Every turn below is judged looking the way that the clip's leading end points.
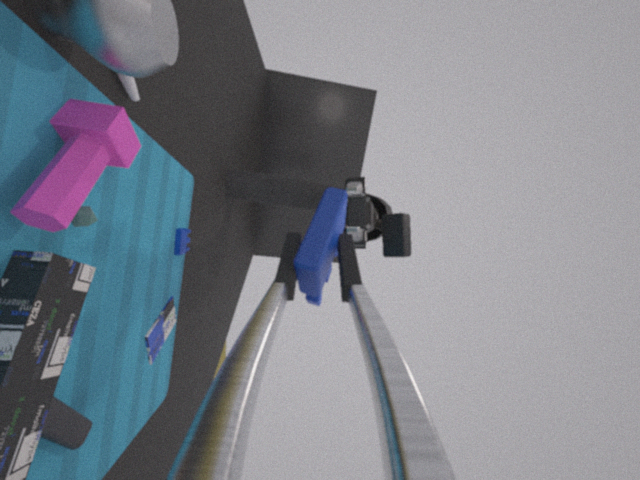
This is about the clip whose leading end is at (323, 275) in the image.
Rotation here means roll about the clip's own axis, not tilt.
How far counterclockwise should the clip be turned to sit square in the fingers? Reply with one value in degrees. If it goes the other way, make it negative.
17

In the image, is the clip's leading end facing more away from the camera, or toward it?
away
